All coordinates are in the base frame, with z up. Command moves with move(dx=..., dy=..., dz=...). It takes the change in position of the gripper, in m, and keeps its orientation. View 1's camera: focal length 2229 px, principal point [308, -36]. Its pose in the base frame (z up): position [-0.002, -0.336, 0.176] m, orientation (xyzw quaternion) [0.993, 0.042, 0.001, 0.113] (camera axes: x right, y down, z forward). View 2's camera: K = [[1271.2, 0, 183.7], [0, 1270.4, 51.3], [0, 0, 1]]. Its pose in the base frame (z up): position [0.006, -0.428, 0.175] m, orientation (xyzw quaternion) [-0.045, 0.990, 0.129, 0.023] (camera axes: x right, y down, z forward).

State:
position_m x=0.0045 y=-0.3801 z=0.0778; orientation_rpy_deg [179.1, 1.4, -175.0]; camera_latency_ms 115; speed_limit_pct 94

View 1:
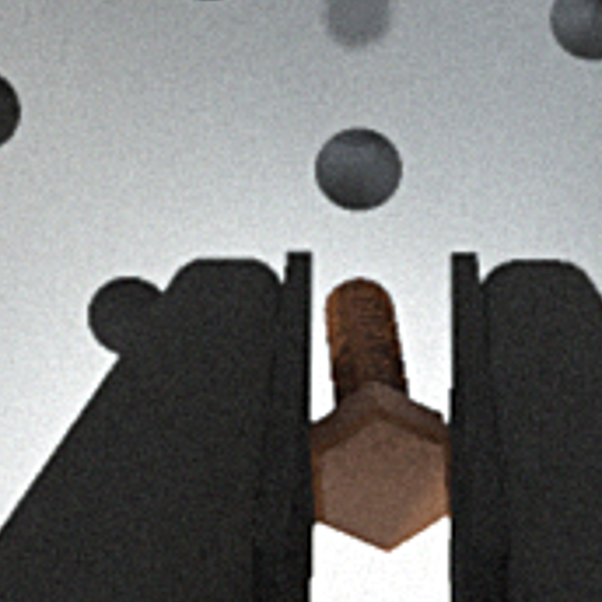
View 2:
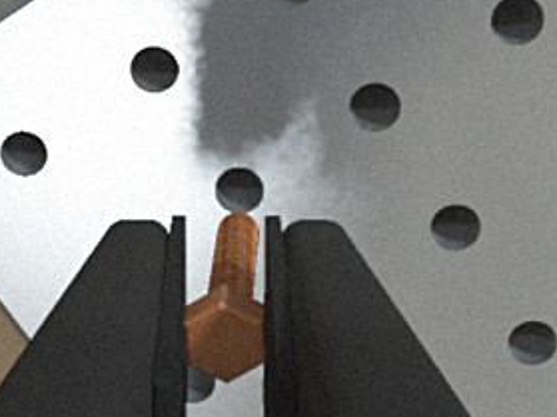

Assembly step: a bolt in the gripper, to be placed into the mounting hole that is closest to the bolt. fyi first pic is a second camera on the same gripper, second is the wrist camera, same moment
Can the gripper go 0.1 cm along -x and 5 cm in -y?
move(dx=-0.0010, dy=-0.0500, dz=0.0000)

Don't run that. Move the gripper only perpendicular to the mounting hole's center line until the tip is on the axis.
move(dx=0.0000, dy=0.0024, dz=0.0000)
